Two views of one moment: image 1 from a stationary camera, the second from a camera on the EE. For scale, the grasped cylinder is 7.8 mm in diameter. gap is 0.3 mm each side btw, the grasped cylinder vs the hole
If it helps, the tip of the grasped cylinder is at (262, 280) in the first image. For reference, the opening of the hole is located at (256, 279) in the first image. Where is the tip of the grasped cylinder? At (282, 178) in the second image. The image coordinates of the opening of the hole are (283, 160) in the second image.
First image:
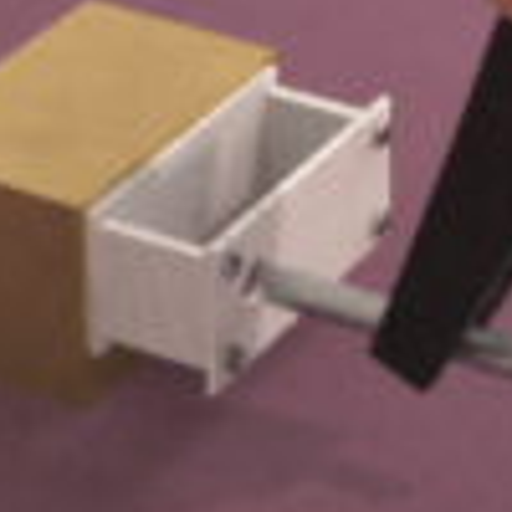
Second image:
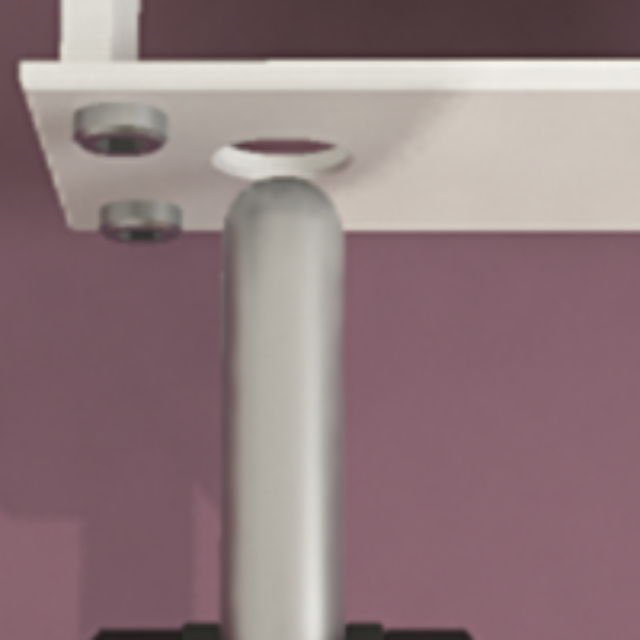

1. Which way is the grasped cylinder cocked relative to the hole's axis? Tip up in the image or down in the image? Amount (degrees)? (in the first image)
0°
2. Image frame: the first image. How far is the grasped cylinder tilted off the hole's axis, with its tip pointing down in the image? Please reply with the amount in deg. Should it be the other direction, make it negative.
0
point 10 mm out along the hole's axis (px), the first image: (301, 293)
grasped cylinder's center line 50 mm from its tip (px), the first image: (497, 354)
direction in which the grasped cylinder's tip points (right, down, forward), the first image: [-0.86, -0.22, 0.46]
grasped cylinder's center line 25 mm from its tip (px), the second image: (282, 564)
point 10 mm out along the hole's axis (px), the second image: (283, 310)
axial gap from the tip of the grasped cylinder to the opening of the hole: 1.3 mm
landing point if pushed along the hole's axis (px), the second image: (282, 159)
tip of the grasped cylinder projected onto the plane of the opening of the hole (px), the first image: (256, 279)
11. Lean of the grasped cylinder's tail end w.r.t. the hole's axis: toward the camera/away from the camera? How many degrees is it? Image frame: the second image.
0°
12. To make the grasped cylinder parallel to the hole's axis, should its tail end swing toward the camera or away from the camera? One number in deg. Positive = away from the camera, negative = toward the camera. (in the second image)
0
